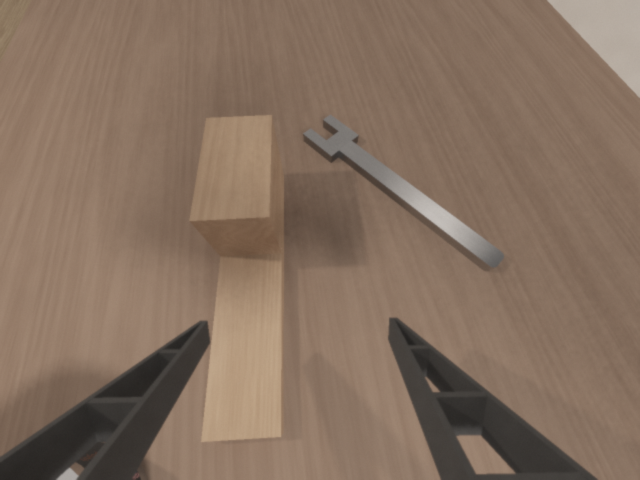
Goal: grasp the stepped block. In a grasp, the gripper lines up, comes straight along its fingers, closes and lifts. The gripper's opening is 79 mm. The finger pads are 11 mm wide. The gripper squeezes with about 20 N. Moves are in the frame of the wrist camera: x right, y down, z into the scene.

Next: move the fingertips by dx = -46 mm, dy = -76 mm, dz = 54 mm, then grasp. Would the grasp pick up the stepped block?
Yes
